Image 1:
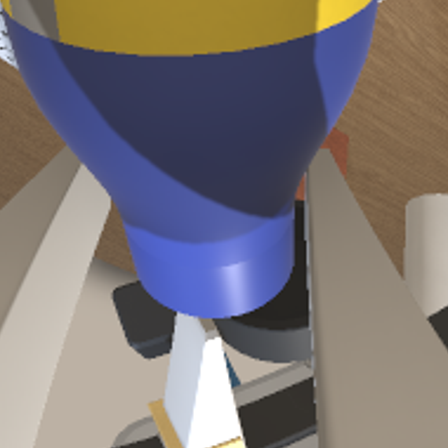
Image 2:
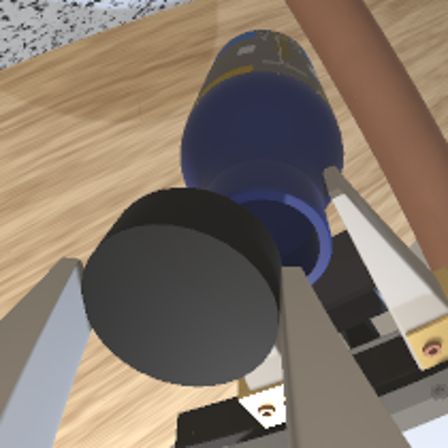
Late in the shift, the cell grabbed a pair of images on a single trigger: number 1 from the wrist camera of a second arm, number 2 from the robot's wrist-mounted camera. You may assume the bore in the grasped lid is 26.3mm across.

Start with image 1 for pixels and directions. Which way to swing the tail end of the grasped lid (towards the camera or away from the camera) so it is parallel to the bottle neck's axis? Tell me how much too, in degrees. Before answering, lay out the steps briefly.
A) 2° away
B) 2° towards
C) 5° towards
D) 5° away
Leading end at [277, 258]
10 mm back along its center line: [281, 286]
If it were straight, that would be at [278, 290]
The difference has a component of 3.4 px away from the camera
At about 4.0 px/mm, that's 3.4 / 4.0 = 0.8 mm
Its tail end leans asin(0.8 / 10) = 5° that way, so its leading end points towards the camera
So: C
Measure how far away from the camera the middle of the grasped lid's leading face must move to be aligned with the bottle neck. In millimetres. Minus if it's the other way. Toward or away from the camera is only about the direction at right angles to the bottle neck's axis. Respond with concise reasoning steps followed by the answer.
Leading end at [277, 258], bottle neck at [213, 256]
Gap along the axis ≈ 7.6 mm
Pushed straight on, it lands at [276, 230]
Its miss has a component of 23.0 px away from the camera
Scale that way ≈ 4.35 px/mm
Offset = 23.0 / 4.35 = 5.3 mm
So: -5.3
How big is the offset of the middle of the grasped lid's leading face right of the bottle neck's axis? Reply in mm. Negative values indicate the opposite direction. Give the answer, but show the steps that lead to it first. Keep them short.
Leading end at [277, 258], bottle neck at [213, 256]
Gap along the axis ≈ 7.6 mm
Pushed straight on, it lands at [276, 230]
Its miss has a component of 65.0 px right
Scale that way ≈ 6.02 px/mm
Offset = 65.0 / 6.02 = 10.8 mm
So: +10.8
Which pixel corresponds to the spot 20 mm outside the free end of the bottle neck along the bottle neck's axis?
[224, 322]
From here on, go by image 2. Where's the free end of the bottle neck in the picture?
[262, 250]
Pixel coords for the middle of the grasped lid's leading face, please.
[193, 268]
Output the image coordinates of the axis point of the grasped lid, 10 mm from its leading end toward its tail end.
[180, 302]
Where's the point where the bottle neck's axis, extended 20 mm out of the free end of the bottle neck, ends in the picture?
[264, 322]
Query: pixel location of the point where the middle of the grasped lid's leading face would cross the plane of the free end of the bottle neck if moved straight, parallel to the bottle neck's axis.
[198, 244]
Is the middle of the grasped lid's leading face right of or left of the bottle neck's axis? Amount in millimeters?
12.0 mm left
